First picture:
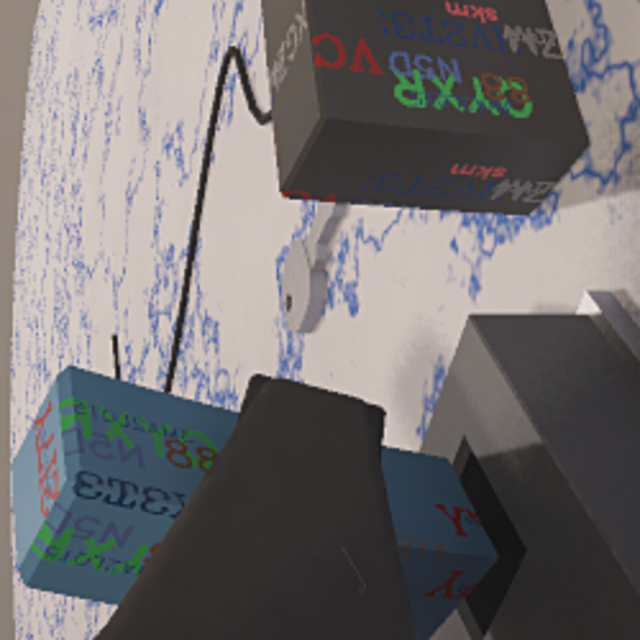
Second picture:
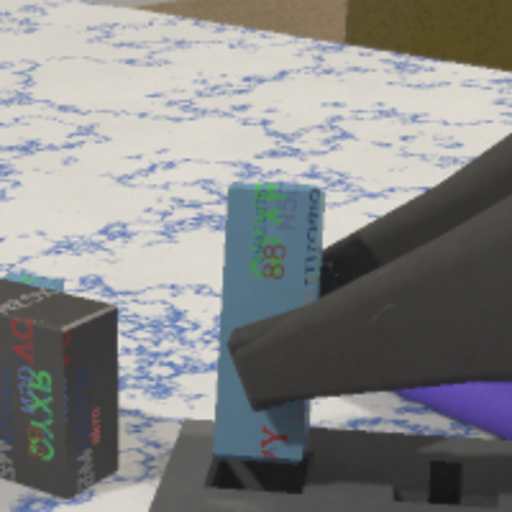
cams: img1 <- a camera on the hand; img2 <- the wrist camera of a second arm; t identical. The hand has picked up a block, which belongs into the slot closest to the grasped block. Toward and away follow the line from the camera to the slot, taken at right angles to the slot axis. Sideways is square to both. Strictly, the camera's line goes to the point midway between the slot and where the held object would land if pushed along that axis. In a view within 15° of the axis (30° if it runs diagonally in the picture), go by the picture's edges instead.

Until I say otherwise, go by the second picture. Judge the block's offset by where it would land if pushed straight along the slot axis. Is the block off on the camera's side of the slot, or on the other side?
the camera's side
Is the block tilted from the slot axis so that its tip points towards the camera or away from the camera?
towards
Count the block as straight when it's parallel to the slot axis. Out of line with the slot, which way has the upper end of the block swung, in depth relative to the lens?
Away from the lens
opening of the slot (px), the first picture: (470,544)
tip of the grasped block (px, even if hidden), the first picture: (443,551)
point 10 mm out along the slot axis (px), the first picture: (385,550)
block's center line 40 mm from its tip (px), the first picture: (93,487)
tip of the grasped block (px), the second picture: (261,456)
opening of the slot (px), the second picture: (260,469)
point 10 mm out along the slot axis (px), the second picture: (262,416)
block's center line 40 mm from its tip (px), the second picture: (276,219)
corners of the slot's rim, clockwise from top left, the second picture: (221,447), (309,453), (302,492), (209,485)
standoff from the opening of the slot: 3.0 mm
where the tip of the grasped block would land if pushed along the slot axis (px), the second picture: (260,471)
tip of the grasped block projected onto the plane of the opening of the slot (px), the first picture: (468,549)
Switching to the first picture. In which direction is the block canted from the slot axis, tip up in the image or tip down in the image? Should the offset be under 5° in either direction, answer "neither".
down
